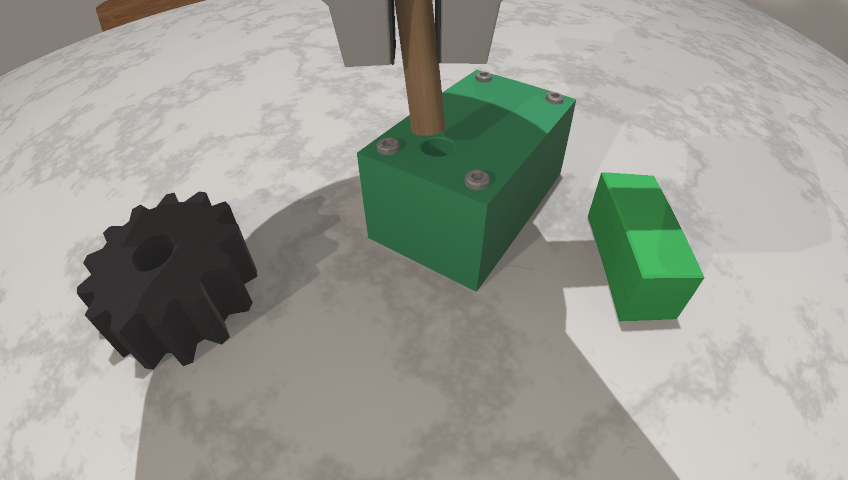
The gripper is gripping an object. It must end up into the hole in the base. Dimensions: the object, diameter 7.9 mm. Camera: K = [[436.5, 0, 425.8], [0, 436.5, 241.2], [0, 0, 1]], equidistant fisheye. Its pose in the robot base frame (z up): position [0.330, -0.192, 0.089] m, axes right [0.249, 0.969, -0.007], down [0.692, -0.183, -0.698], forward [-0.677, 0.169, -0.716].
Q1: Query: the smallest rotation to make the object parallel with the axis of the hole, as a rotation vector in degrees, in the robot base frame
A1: [-3, 11, 0]

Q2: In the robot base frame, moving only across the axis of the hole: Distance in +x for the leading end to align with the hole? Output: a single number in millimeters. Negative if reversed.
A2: -2

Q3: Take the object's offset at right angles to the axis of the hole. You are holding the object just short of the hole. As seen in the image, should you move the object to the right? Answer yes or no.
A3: Yes

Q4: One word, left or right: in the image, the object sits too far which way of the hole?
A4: left

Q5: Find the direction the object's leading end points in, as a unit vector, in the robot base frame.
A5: [0.19, 0.05, -0.98]

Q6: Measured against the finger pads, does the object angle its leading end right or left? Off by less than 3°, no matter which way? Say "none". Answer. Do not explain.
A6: right

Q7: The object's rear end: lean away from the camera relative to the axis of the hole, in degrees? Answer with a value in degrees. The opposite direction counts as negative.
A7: 10

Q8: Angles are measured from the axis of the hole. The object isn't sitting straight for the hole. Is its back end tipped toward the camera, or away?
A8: Away

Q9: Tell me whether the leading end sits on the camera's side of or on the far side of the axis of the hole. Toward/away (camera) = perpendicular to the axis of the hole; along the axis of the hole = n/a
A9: camera's side

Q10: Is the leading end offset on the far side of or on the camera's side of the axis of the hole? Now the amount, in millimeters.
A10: camera's side, 3 mm

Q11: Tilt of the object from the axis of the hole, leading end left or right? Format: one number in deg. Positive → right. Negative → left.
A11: 6

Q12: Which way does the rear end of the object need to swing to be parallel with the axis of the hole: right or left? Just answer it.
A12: right
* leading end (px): (428, 129)
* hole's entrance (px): (437, 146)
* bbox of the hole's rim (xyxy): [420, 137, 454, 155]
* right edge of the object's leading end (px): (445, 127)
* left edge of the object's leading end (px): (411, 130)
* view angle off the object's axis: 69°
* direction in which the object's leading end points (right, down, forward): [0.11, 0.81, 0.58]
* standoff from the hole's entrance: 6 mm
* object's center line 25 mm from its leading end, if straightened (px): (428, 27)
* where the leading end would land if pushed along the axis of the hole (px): (428, 152)
